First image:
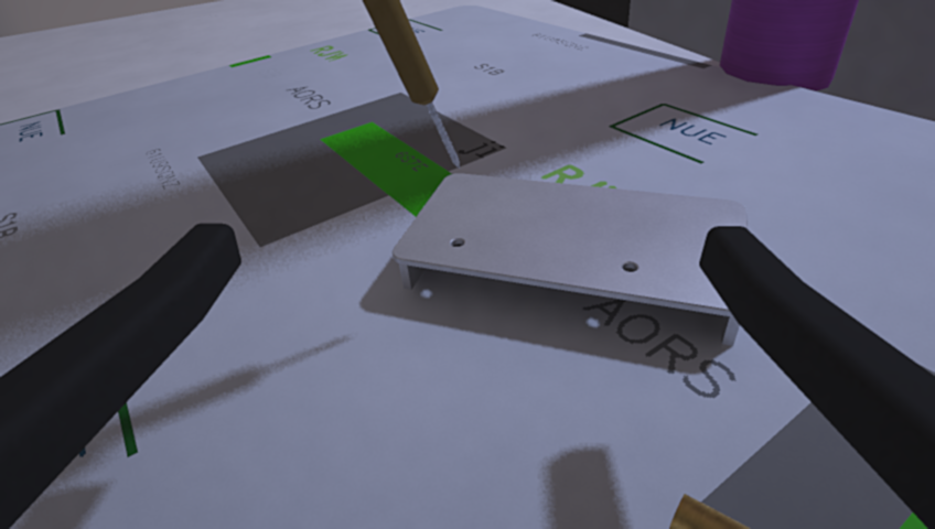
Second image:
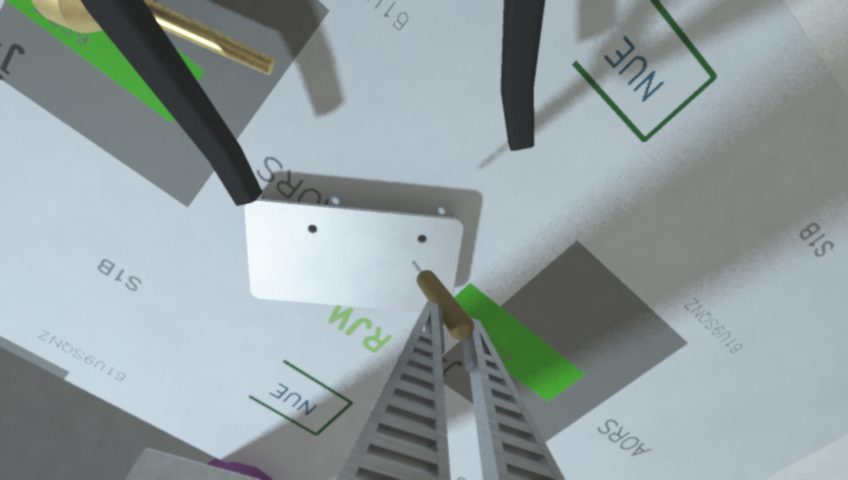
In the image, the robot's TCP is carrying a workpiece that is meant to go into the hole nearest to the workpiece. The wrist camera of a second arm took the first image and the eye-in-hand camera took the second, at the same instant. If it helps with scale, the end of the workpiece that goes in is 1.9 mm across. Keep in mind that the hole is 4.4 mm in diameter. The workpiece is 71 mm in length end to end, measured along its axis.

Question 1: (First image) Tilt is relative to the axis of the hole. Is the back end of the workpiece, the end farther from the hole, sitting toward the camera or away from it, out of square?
Toward the camera
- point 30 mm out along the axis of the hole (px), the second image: (422, 268)
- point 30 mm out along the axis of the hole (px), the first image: (448, 160)
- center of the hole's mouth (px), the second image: (422, 239)
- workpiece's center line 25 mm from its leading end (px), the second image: (426, 279)
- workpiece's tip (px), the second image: (412, 260)
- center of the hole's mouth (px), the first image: (457, 242)
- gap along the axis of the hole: 29.6 mm
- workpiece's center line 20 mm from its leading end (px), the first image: (432, 110)

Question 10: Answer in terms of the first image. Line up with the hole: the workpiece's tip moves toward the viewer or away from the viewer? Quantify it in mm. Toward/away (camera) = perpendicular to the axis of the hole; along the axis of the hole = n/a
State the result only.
5.0 mm away

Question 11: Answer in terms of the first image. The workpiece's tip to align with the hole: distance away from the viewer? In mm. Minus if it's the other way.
5.0
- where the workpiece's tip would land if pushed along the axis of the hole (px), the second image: (413, 232)
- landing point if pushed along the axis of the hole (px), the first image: (467, 250)
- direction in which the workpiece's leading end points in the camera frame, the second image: [-0.24, -0.25, 0.94]
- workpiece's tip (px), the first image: (459, 168)

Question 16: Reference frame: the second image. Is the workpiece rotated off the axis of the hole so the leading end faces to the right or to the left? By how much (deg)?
13° left

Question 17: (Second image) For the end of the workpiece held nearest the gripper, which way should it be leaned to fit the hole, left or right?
left

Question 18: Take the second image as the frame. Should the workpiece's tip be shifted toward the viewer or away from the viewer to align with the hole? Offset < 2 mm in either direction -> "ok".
away

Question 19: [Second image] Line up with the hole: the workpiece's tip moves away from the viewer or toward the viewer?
away
